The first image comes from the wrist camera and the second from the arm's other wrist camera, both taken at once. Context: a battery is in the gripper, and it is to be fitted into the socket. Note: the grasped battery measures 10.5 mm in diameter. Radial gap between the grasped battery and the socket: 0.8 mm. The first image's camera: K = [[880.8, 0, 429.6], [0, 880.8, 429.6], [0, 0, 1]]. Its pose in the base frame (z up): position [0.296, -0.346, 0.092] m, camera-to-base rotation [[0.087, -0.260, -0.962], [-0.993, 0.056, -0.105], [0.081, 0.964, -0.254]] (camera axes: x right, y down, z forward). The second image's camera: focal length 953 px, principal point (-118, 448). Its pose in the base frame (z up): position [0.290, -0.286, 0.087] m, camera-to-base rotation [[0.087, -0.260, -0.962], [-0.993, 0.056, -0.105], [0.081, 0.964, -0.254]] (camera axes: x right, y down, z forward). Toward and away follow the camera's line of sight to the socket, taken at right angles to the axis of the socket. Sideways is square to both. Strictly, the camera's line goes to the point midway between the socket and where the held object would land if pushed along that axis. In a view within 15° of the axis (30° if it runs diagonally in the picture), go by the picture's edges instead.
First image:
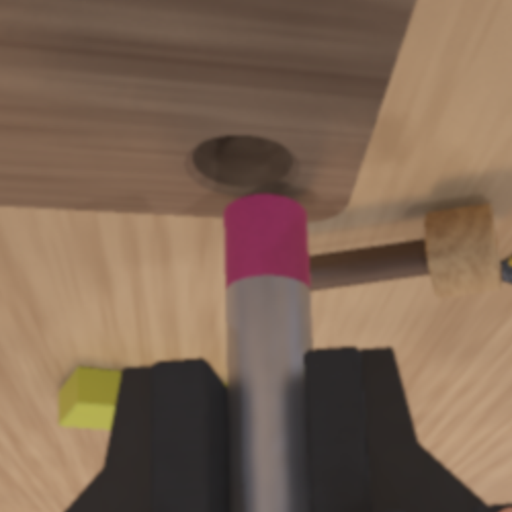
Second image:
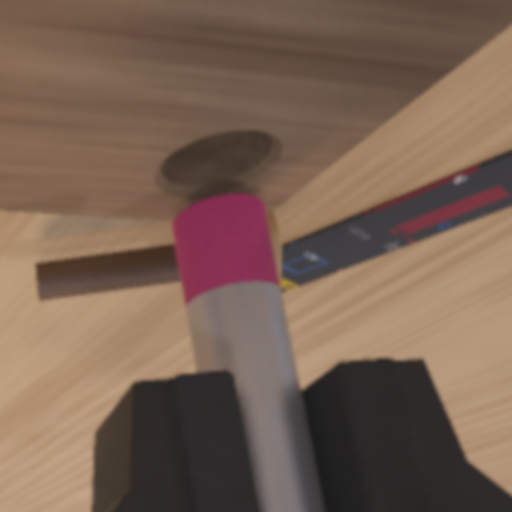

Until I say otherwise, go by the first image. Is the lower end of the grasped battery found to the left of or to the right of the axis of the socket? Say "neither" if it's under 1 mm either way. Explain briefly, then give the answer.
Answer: Tip at (265, 212), socket at (243, 167)
Gap along the axis ≈ 2.9 mm
Pushed straight in, it lands at (264, 192)
Its miss has a component of 20.5 px right
Scale that way ≈ 8.12 px/mm
Offset = 20.5 / 8.12 = 2.5 mm
Final answer: right
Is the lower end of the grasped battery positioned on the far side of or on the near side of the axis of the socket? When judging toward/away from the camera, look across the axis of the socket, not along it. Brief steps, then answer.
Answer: The first image: tip at (265, 212), socket at (243, 167)
The second image: tip at (216, 213), socket at (217, 165)
Let g be the gap along the axis, d the offset away from the first image's camera, and s the offset to the right in the first image
s ≈ 2.5 mm
In the first image it looks 5.4 mm out along the axis: 0.85 g + 0.52 d - 0.01 s = 5.4
In the second image it looks -1.1 mm across the axis (right is positive): -0.56 d + 0.83 s = -1.1
Solving: g = 2.9 mm, d = 5.7 mm
Final answer: far side
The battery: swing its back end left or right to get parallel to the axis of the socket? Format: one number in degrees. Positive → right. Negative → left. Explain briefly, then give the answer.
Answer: Tip at (265, 212)
30 mm back along its center line: (273, 439)
If it were straight, that would be at (273, 439)
The difference has a component of 0.6 px left
At about 8.5 px/mm, that's 0.6 / 8.5 = 0.1 mm
Its back end leans asin(0.1 / 30) = 0° that way
Final answer: 0
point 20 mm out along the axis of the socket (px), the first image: (248, 320)
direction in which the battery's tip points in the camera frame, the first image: [-0.08, -0.97, 0.25]
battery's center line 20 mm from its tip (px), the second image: (246, 373)
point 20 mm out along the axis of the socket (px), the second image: (248, 329)
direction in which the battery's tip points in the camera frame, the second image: [-0.08, -0.97, 0.25]
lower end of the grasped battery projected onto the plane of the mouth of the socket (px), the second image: (212, 191)
